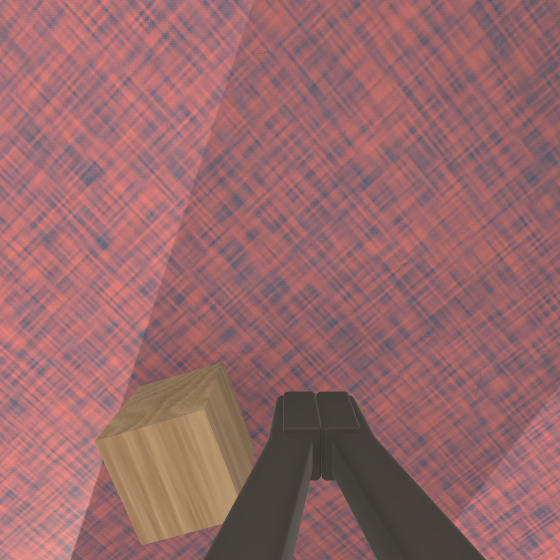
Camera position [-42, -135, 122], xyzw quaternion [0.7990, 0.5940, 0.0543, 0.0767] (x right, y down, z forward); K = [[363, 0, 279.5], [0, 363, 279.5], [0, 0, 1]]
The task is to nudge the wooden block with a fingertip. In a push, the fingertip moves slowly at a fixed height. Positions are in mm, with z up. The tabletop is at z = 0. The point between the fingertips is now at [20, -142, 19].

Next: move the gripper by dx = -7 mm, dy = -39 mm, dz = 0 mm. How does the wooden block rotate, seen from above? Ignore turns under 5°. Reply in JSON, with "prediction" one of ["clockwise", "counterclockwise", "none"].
{"prediction": "counterclockwise"}

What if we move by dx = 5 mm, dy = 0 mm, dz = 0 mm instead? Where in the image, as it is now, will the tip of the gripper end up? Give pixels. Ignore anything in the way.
[319, 429]

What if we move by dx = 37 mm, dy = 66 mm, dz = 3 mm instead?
[555, 470]

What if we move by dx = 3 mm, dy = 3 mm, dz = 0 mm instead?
[328, 419]
